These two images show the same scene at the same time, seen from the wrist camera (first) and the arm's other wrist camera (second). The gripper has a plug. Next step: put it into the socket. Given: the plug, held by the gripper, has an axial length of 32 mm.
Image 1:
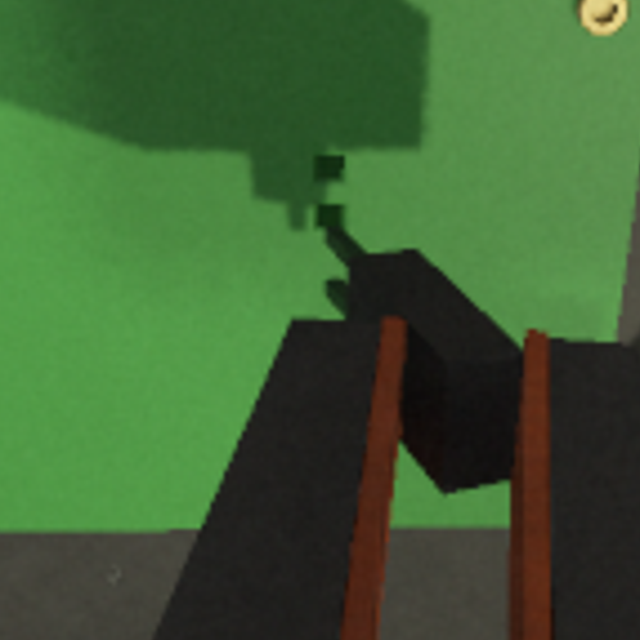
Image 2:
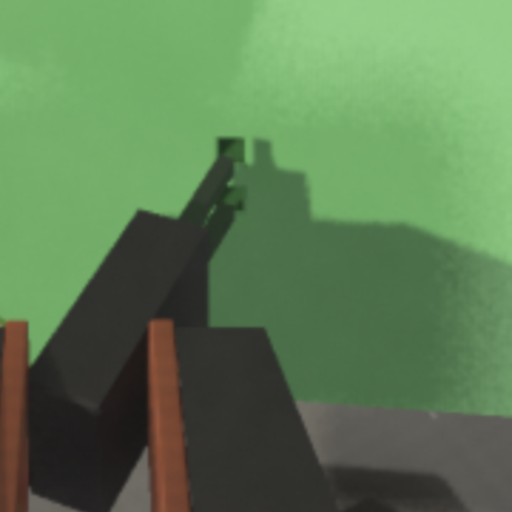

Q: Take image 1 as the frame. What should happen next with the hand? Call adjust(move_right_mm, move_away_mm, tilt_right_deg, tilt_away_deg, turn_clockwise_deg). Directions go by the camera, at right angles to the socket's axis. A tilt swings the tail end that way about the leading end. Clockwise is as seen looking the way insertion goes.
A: adjust(0.0, -3.0, -19, 7, 0)
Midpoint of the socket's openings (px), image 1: (329, 193)
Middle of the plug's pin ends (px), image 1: (332, 260)
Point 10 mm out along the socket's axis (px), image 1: (332, 247)
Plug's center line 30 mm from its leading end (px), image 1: (471, 411)
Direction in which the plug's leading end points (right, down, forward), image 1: [-0.43, -0.46, 0.78]
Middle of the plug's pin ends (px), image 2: (226, 187)
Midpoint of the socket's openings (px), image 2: (230, 175)
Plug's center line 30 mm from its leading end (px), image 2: (76, 429)
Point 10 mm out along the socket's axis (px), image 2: (226, 235)
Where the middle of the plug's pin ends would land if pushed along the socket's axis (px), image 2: (229, 146)
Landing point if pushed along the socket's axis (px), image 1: (330, 222)
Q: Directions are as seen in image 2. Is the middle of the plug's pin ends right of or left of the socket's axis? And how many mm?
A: Left, 0.3 mm
